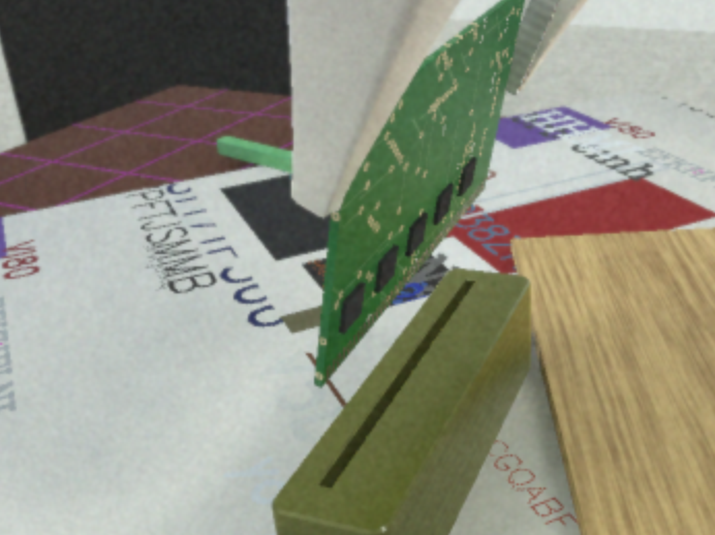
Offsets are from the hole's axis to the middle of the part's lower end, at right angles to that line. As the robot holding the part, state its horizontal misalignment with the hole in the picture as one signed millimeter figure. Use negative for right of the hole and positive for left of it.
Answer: -2 mm
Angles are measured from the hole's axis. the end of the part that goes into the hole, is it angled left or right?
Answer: left
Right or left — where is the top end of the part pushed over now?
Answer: It is pushed over to the right.
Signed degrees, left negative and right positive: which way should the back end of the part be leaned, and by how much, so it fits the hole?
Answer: -11°
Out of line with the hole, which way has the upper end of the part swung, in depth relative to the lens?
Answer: Toward the lens
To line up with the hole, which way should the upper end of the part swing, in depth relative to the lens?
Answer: Away from the lens
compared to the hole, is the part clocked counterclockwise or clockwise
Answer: clockwise
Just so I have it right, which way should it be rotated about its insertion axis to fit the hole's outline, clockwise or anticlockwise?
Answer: Anticlockwise
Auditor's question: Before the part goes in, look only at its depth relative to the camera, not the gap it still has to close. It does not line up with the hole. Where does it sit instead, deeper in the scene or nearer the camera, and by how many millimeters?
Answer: Deeper in the scene, 3 mm
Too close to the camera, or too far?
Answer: Too far.
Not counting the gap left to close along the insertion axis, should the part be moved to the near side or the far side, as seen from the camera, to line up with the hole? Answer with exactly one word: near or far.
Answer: near
